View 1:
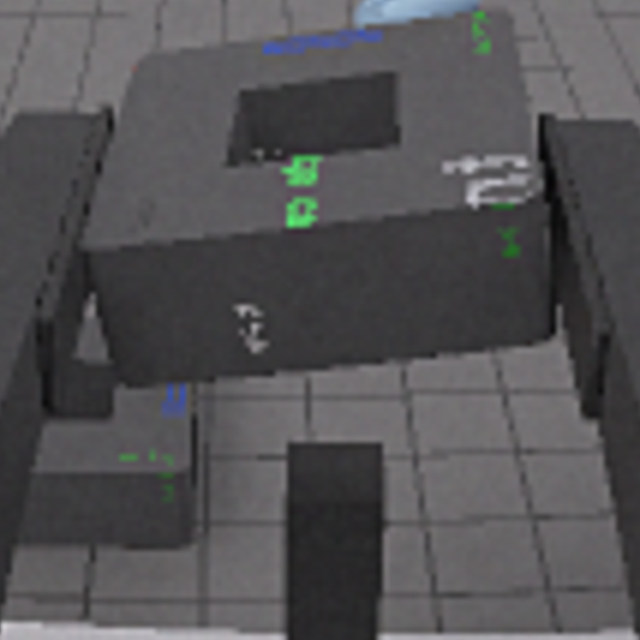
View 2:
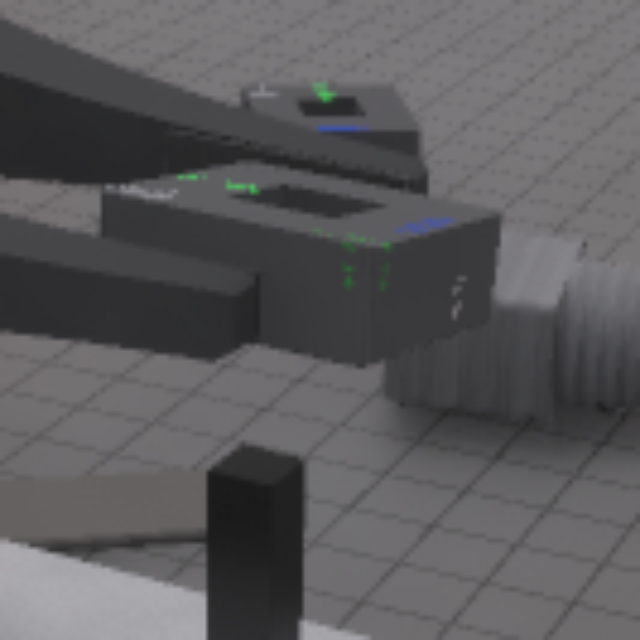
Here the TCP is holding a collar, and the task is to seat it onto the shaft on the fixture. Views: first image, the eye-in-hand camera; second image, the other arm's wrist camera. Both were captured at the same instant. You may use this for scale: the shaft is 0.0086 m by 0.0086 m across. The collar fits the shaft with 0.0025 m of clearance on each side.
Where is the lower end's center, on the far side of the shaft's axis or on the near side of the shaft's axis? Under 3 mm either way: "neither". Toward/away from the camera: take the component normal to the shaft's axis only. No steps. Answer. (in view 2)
neither
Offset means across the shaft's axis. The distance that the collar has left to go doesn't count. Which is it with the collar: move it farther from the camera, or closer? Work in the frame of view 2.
Move it farther from the camera, 2.2 mm.
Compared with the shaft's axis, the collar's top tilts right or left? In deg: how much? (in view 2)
Right, 4 degrees
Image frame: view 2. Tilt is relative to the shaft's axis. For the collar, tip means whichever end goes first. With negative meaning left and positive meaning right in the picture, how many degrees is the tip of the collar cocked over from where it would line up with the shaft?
-4°
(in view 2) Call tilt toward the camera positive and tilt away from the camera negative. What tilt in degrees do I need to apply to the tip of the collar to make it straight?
-9°
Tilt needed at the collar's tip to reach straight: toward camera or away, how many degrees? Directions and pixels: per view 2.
Away, 9°
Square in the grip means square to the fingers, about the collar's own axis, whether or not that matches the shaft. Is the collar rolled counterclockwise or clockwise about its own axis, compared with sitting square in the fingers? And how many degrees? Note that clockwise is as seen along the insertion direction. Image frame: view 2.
Clockwise, 1 degree
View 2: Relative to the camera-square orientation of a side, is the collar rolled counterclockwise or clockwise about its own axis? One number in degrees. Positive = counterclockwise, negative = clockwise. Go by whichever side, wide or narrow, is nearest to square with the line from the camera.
-27
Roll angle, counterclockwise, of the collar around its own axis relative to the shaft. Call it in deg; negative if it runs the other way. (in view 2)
-1
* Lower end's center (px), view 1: (339, 252)
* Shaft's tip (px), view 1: (335, 471)
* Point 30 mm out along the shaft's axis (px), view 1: (342, 175)
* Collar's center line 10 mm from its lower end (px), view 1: (320, 149)
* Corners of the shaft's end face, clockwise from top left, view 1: (287, 441), (383, 442), (385, 503), (285, 501)
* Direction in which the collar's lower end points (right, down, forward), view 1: [0.16, 0.92, 0.37]
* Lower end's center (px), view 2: (297, 314)
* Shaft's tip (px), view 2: (257, 464)
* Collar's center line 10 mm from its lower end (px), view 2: (306, 227)
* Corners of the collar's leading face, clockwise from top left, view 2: (87, 306), (241, 266), (494, 321), (363, 370)
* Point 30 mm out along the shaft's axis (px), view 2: (261, 222)
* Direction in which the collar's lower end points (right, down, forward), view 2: [-0.12, 0.95, 0.30]
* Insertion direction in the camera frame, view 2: [-0.06, 0.89, 0.45]
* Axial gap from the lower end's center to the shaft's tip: 20.0 mm
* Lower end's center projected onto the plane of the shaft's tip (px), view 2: (293, 473)
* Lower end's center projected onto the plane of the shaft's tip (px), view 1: (335, 438)
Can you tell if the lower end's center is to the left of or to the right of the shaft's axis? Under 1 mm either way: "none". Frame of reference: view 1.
none
